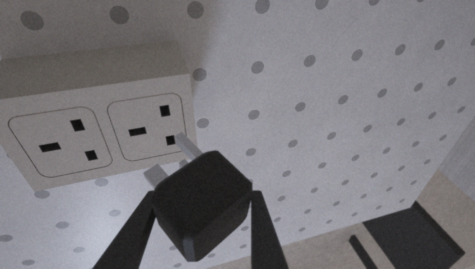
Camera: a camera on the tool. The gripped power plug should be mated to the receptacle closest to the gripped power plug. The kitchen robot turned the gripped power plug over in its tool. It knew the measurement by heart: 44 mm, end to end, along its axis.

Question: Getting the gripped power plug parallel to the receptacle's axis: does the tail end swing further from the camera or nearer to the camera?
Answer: nearer
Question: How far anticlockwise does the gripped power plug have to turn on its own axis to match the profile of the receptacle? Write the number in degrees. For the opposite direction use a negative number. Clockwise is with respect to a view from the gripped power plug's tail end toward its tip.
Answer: -2
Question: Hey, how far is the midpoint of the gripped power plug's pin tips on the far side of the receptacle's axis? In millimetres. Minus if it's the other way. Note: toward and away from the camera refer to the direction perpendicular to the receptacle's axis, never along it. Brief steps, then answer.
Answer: Tip at (164, 161), receptacle at (151, 129)
Gap along the axis ≈ 31.4 mm
Pushed straight in, it lands at (157, 123)
Its miss has a component of 5.1 px nearer to the camera
Scale that way ≈ 1.39 px/mm
Offset = 5.1 / 1.39 = 3.7 mm
Answer: -3.7
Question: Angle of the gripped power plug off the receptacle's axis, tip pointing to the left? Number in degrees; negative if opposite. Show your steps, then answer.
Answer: Tip at (164, 161)
30 mm back along its center line: (202, 204)
If it were straight, that would be at (172, 211)
The difference has a component of 31.9 px to the right
At about 2.38 px/mm, that's 31.9 / 2.38 = 13.4 mm
Its tail end leans asin(13.4 / 30) = 27° that way, so its tip points to the left
Answer: +27
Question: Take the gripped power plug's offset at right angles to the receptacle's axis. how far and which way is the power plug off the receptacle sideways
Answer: 4.1 mm right
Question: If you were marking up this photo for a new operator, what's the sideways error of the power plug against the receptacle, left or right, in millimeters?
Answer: Right, 4.1 mm
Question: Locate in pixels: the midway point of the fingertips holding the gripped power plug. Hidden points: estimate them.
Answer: (205, 194)
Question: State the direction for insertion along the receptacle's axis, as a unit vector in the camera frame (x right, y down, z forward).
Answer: [-0.30, -0.62, 0.72]
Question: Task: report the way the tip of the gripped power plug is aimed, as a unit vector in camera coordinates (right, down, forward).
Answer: [-0.68, -0.59, 0.43]
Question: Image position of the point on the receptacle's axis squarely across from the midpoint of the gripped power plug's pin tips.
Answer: (156, 168)
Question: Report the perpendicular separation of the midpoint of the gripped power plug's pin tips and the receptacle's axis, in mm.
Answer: 5.5
